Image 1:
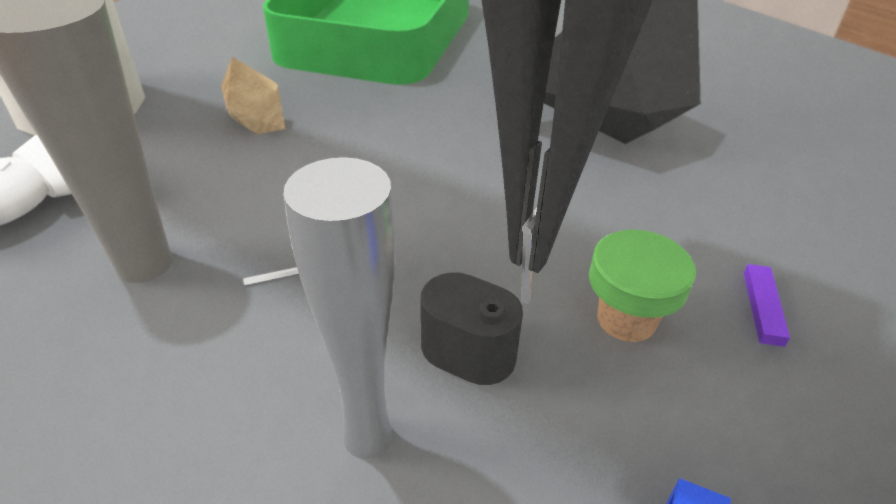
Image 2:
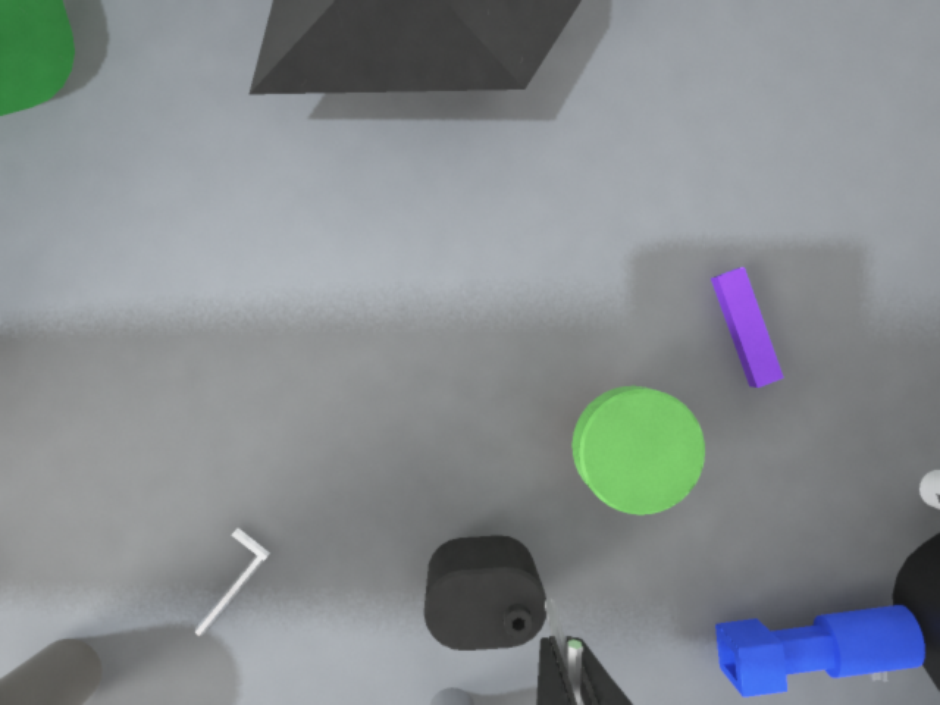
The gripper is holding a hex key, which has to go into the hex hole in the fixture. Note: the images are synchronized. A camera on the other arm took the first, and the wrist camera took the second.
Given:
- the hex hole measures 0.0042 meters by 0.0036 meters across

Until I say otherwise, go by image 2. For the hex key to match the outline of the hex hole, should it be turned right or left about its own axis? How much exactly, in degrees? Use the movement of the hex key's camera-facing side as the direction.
Hard to tell from this view: probably between 15 deg left and 16 deg right. I'd look again from closer, or from another side.
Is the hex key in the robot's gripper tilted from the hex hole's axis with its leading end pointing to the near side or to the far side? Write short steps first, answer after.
If it were straight, the hex key would be seen about 27° from end-on
It's seen about 33° from end-on
Its back end leans 33 - 27 = 6° to the far side, so its leading end points to the near side
Answer: Near side
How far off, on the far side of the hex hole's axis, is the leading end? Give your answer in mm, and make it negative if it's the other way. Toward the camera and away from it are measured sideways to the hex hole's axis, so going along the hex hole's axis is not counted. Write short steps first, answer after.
Image 2: leading end at (549, 603), hex hole at (518, 624)
Image 1: leading end at (525, 300), hex hole at (492, 307)
Let g be the gap along the axis, d the offset away from image 2's camera, and s the offset to the right in image 2
s ≈ 10.3 mm
In image 2 it looks -3.6 mm out along the axis: 0.47 g + 0.88 d - 0.05 s = -3.6
In image 1 it looks 3.4 mm out along the axis: 0.68 g - 0.72 d - 0.11 s = 3.4
Solving: g = 1.9 mm, d = -4.5 mm
Answer: -4.5
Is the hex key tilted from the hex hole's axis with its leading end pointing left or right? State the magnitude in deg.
Right, 3 deg
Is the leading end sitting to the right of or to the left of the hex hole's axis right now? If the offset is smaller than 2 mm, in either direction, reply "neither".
Right
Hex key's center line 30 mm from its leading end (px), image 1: (528, 238)
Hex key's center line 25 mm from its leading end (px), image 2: (565, 663)
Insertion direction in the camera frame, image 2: [-0.02, -0.03, 1.00]
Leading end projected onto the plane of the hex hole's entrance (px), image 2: (548, 599)
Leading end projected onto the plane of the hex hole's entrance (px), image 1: (525, 304)
